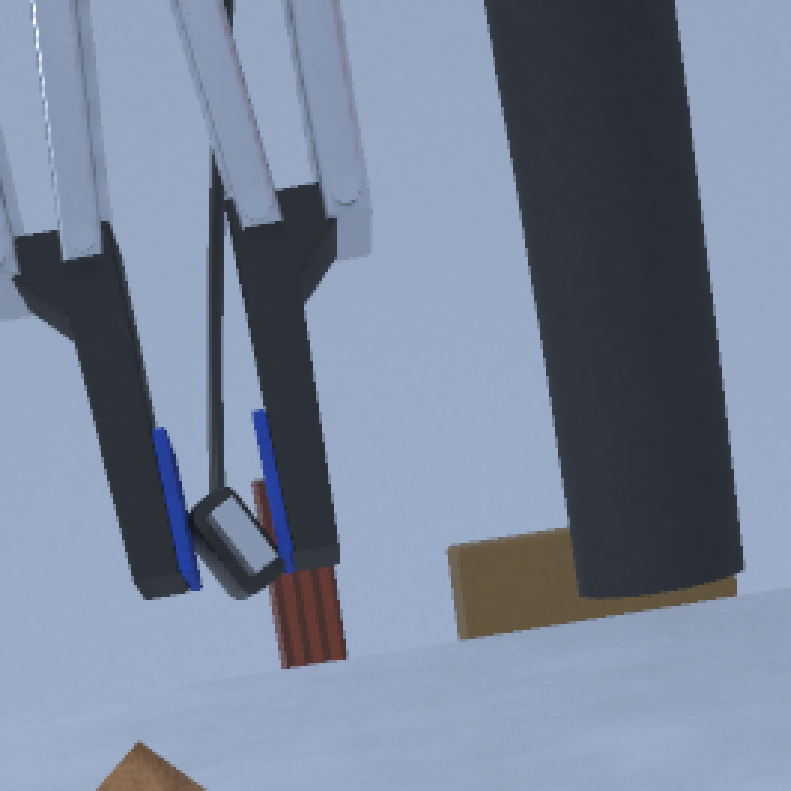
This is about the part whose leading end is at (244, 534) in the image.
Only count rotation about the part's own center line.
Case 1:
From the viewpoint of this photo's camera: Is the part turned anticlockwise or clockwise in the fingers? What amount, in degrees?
27.0° anticlockwise
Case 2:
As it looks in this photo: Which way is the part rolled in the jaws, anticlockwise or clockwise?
anticlockwise
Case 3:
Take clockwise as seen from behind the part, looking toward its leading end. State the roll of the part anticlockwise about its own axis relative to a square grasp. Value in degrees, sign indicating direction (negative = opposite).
-27.0
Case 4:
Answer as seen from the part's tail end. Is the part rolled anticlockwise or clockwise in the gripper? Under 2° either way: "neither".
clockwise
